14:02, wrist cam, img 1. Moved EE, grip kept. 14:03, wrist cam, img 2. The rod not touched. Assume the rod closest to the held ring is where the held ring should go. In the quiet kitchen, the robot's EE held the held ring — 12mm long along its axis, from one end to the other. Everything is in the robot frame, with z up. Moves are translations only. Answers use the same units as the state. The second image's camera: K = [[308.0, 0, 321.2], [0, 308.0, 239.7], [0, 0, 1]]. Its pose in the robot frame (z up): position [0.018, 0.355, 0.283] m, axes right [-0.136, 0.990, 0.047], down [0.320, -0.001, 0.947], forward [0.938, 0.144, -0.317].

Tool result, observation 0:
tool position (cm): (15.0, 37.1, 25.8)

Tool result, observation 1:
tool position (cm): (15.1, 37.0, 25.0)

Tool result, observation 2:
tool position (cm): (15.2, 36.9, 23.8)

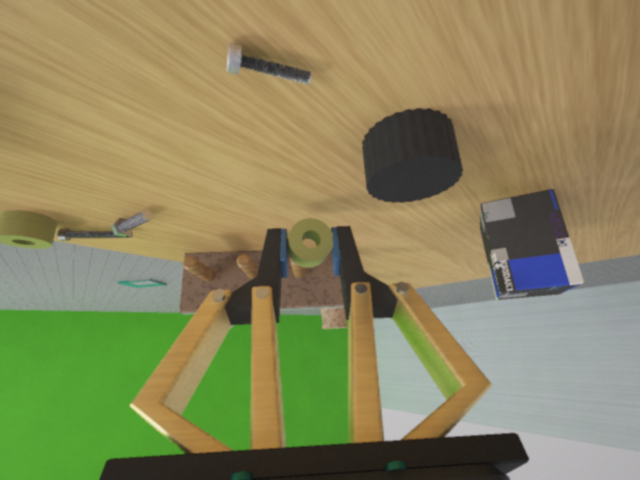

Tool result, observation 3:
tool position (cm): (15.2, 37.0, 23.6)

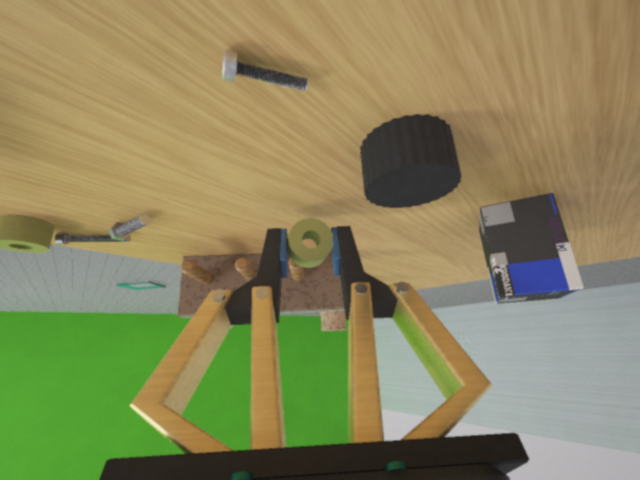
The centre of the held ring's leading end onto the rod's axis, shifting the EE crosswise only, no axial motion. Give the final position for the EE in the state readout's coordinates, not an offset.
(15.3, 36.3, 23.6)
